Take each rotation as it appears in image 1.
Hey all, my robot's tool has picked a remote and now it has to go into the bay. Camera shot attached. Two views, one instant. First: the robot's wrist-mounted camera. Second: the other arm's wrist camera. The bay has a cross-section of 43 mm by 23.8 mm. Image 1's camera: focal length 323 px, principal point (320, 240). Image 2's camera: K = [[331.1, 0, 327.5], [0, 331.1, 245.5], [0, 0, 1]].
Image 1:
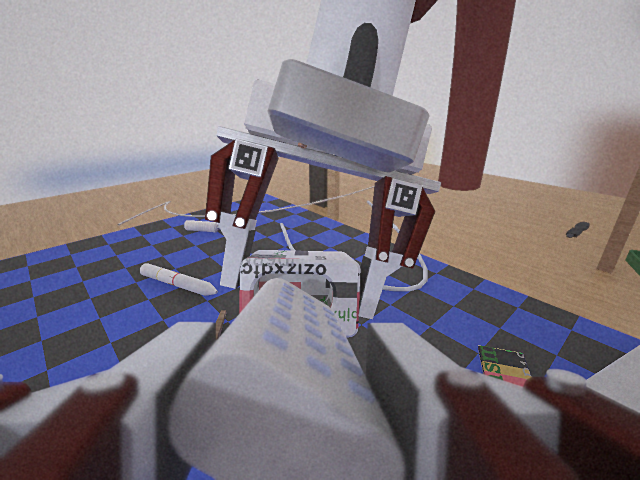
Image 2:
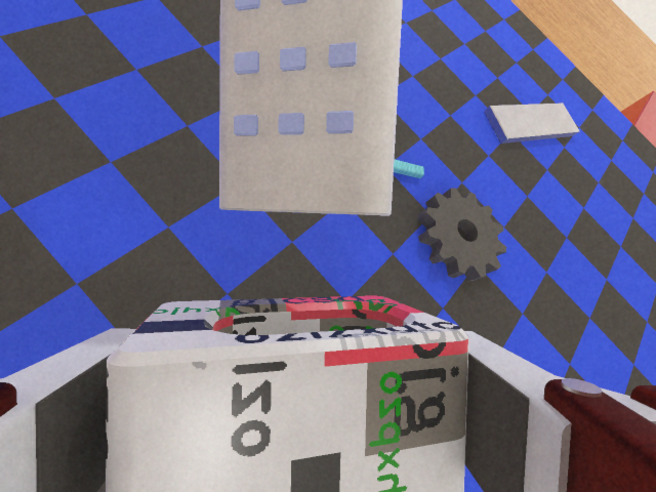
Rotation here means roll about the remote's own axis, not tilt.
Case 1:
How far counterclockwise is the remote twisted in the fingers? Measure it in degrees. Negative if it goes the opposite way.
-30

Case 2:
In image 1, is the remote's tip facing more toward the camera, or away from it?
away

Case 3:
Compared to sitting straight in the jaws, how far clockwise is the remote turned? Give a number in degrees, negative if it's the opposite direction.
30
